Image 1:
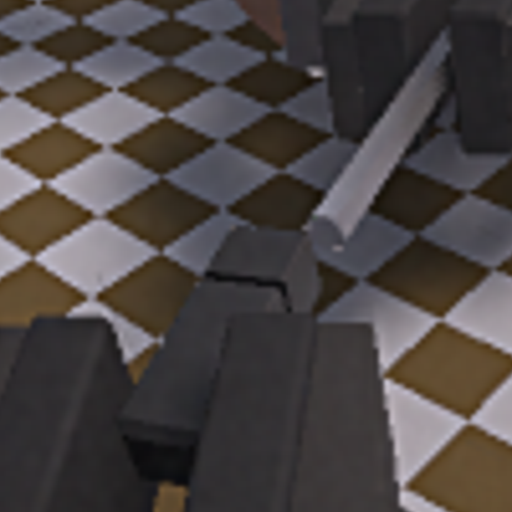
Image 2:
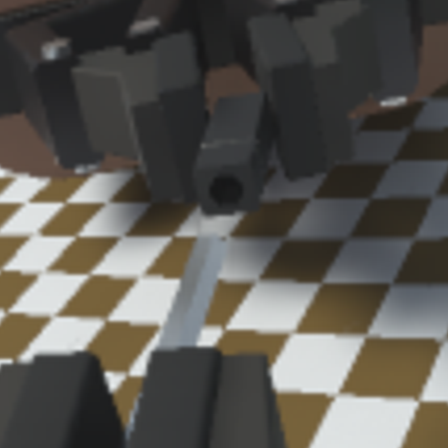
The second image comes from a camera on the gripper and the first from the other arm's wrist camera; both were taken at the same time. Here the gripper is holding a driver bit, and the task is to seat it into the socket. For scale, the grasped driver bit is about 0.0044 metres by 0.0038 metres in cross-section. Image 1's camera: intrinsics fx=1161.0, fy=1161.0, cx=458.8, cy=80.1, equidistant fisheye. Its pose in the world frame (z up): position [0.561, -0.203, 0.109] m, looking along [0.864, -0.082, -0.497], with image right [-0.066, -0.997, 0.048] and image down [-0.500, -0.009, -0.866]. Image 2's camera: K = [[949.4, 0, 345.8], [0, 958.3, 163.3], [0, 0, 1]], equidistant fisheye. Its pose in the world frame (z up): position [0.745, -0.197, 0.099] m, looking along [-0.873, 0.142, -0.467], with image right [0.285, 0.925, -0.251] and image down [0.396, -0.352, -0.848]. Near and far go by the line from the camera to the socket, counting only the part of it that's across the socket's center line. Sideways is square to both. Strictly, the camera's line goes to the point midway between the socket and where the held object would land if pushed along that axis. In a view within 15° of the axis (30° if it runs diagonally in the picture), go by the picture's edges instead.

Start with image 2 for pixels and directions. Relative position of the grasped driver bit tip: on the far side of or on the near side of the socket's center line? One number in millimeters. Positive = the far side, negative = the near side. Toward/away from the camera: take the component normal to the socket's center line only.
+3
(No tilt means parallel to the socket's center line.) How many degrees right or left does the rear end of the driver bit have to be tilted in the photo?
3.0° right.
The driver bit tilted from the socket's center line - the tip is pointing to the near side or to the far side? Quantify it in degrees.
3.7 degrees to the near side
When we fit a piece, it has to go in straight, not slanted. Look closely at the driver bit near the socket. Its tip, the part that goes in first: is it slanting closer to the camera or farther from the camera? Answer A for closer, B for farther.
A
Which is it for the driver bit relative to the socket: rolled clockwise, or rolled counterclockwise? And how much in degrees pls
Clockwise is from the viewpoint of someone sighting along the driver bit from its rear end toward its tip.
Can't tell exactly from this view: somewhere between 12.0 degrees clockwise and 15.0 degrees counterclockwise. I'd look again from closer, or from another side.
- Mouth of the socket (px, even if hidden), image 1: (276, 259)
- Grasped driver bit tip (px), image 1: (325, 234)
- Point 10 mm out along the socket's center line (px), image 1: (313, 191)
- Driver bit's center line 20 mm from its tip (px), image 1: (399, 124)
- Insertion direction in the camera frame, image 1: [-0.23, 0.52, -0.82]
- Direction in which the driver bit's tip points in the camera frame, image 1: [-0.30, 0.48, -0.82]
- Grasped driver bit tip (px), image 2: (211, 246)
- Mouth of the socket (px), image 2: (226, 190)
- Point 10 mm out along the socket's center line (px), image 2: (215, 231)
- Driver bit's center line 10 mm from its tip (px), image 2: (193, 297)
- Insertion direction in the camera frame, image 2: [0.01, -0.44, 0.90]
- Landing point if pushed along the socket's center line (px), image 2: (219, 214)
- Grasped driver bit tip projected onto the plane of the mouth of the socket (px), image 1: (297, 288)
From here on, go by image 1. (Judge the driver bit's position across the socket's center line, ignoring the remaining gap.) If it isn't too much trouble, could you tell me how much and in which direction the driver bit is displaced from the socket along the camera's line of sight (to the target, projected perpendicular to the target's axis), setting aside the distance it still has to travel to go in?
2 mm away from the camera
